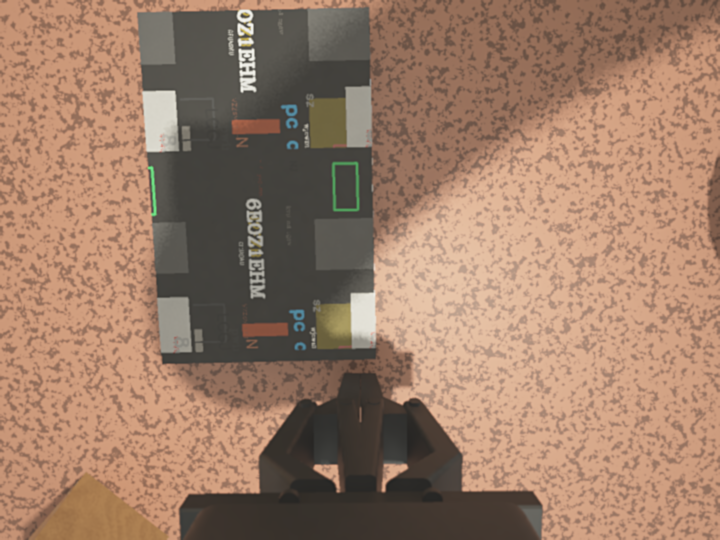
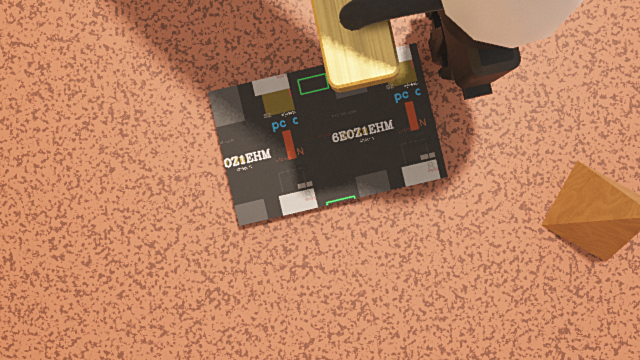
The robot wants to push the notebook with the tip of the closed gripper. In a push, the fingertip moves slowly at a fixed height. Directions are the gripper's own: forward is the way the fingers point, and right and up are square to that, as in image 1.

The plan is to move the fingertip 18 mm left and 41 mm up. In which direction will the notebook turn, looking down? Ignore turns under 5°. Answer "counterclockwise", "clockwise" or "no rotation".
no rotation

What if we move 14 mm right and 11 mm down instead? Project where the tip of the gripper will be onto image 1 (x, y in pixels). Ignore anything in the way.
[390, 414]
